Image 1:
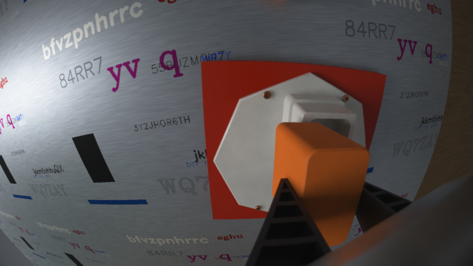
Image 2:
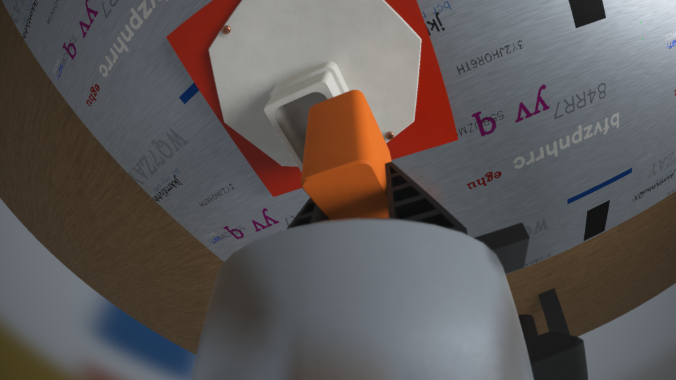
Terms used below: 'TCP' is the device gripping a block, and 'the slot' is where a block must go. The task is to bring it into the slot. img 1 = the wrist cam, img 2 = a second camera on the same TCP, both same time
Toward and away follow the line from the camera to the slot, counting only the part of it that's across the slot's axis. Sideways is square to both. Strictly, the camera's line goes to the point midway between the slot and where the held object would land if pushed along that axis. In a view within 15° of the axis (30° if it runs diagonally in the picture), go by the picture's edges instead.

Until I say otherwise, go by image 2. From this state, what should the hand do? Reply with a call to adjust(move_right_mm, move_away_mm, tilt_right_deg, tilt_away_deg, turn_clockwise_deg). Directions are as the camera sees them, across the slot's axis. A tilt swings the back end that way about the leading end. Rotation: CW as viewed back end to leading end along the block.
adjust(-16.0, 10.3, -7, -9, 0)
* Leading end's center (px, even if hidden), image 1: (296, 161)
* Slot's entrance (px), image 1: (323, 155)
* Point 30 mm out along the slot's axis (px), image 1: (346, 188)
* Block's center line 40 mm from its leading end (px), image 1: (327, 202)
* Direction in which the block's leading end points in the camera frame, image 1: [-0.02, -0.26, 0.97]
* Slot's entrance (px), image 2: (316, 139)
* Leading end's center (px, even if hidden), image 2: (352, 132)
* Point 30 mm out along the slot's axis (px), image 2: (306, 174)
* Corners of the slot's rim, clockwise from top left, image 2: (270, 111), (321, 88), (360, 166), (312, 181)
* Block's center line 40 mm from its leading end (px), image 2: (356, 201)
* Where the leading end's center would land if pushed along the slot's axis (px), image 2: (352, 127)
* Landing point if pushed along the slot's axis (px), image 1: (293, 156)
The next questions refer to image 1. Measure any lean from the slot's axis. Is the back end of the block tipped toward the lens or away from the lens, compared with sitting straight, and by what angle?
Toward the lens, 9°
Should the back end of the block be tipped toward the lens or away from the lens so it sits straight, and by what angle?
Away from the lens, 9°
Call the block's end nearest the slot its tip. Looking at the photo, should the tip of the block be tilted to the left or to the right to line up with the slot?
To the right.
